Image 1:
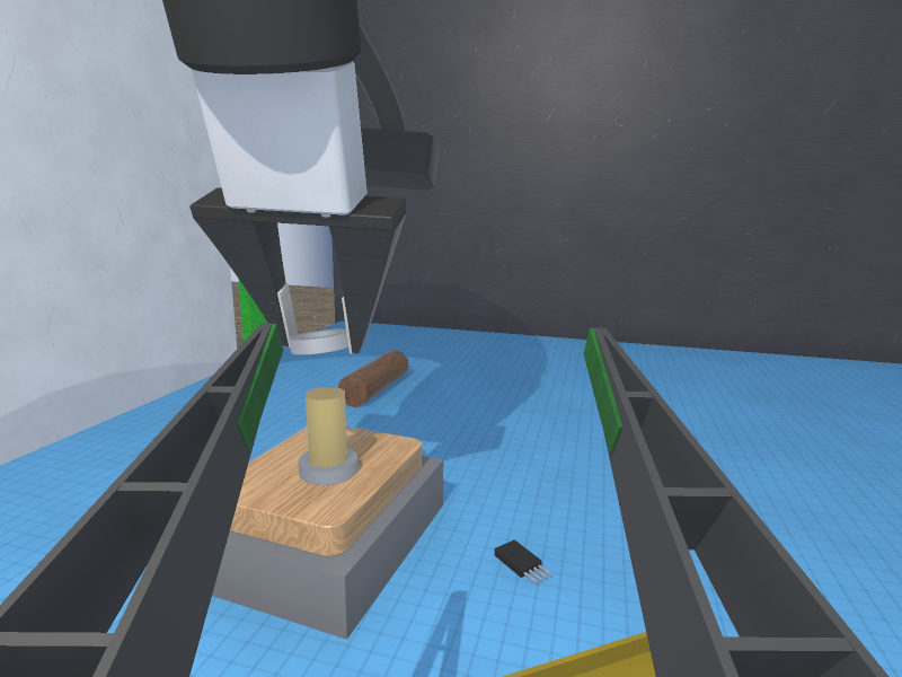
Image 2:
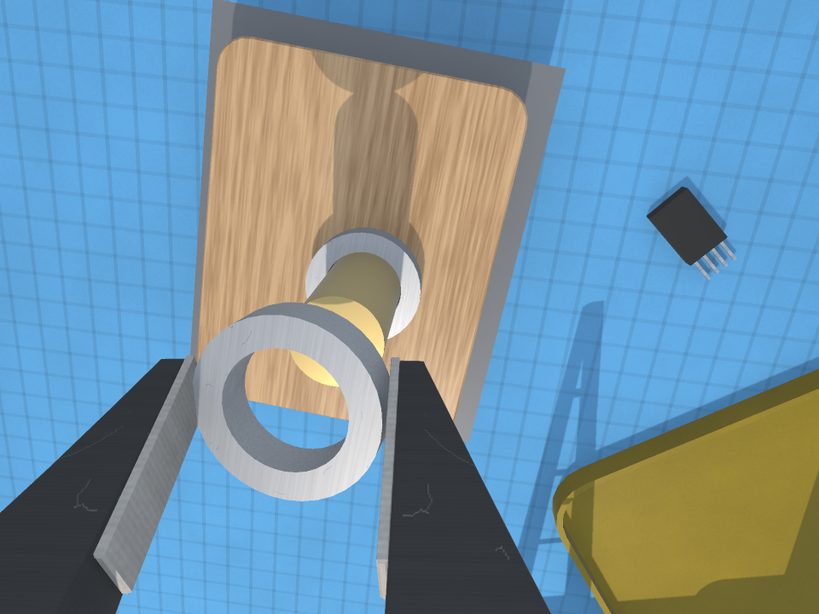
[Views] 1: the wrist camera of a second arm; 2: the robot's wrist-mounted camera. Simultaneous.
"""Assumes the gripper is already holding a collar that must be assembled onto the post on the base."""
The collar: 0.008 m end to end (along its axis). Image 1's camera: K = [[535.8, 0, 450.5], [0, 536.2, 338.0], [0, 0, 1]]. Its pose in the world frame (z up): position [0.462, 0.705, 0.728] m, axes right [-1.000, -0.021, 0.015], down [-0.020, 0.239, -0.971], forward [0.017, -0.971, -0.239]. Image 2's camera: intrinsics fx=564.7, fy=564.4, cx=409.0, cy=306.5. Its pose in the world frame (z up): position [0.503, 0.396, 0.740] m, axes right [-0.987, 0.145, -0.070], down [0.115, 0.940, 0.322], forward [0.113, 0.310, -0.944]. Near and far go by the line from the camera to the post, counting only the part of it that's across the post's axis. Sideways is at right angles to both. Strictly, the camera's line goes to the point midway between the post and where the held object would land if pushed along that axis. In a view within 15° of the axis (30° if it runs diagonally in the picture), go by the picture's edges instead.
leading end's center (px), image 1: (322, 348)
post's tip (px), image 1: (325, 393)
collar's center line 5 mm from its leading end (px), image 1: (321, 339)
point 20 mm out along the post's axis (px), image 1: (323, 356)
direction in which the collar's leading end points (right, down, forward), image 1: [0.11, 0.98, 0.16]
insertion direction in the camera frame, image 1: [-0.02, 0.97, 0.24]
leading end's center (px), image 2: (302, 392)
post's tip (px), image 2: (335, 342)
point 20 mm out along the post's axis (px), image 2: (314, 385)
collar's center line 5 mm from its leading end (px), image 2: (290, 405)
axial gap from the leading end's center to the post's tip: 24 mm
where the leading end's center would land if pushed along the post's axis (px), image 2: (331, 338)
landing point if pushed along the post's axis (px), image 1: (324, 392)
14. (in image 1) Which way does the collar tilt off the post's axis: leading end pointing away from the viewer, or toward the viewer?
toward
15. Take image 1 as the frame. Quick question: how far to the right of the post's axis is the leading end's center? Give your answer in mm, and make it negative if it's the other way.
0
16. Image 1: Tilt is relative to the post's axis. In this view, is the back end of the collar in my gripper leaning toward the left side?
Yes
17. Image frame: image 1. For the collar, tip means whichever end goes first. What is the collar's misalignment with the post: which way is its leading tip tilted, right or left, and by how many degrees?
Right, 6 degrees
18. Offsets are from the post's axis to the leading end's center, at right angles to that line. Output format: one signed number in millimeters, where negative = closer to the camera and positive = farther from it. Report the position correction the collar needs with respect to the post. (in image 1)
-1
